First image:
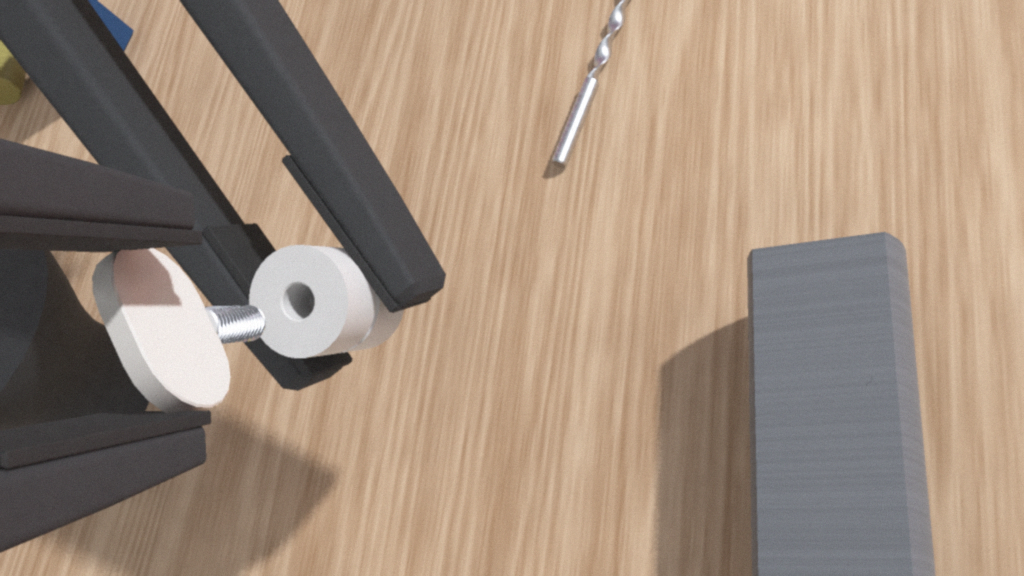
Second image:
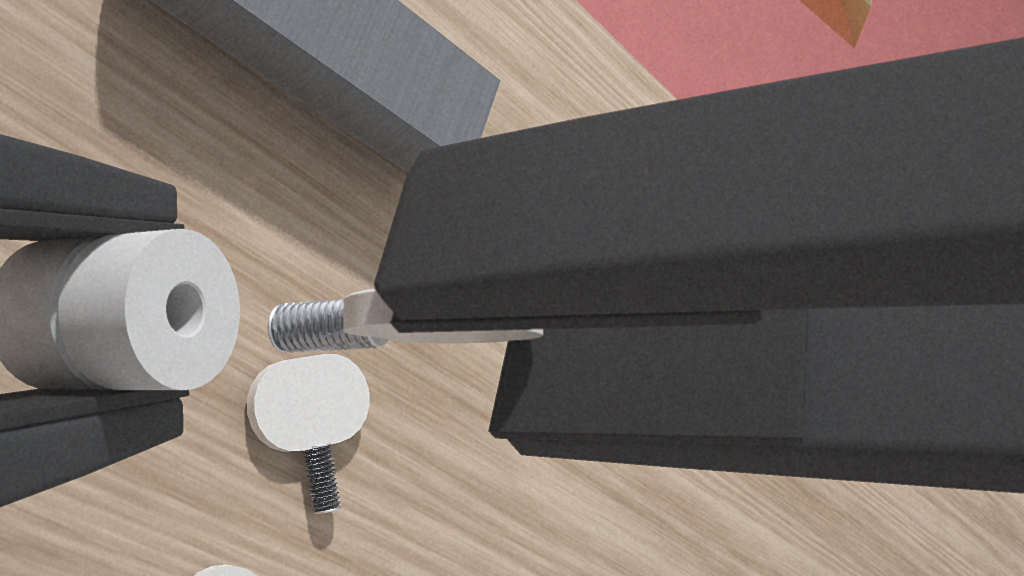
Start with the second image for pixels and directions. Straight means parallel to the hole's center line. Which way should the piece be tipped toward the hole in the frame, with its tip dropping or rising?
rising

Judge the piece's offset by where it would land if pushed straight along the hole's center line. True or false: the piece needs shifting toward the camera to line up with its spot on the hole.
True

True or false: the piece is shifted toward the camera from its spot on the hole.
False

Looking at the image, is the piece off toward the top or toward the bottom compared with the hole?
It's off toward the bottom of the image.
